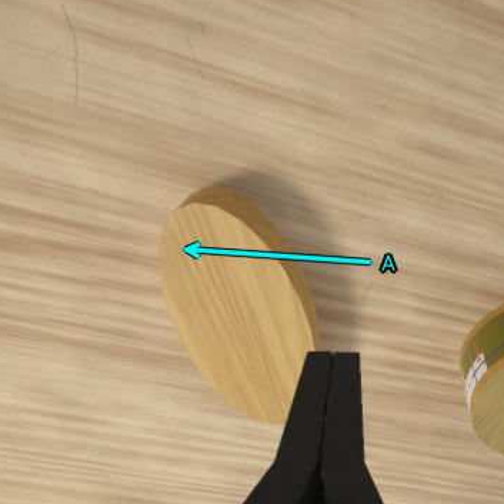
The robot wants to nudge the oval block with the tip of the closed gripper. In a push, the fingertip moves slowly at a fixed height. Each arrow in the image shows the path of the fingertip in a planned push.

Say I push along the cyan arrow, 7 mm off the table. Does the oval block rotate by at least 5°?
Yes.
